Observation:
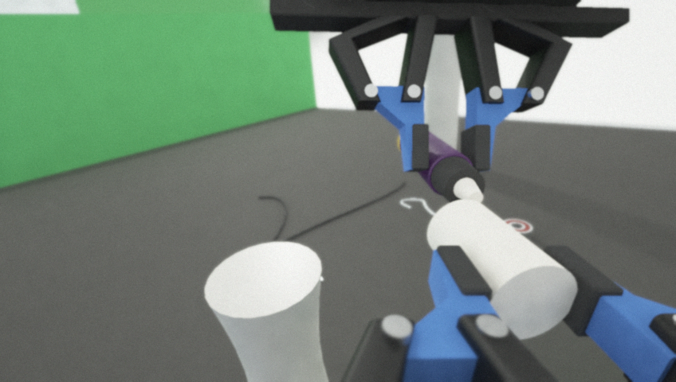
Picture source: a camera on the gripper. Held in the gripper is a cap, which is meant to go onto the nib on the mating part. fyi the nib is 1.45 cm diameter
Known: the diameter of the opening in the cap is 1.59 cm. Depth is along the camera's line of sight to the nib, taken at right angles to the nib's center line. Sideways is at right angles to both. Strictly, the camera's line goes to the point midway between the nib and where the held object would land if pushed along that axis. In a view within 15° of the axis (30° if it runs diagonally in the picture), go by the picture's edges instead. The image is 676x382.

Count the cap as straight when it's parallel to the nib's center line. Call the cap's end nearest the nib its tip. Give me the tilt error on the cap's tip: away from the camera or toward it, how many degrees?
Toward the camera, 4°
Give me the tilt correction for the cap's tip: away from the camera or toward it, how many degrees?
Away from the camera, 4°
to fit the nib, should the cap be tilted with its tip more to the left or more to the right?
right
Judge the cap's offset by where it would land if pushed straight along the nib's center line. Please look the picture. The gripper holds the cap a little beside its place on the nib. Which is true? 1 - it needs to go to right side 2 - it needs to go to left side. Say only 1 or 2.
1
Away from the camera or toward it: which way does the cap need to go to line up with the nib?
toward
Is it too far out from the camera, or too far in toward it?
Too far out from the camera, 2.4 mm.
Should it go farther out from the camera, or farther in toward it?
Farther in toward the camera, 2.4 mm.
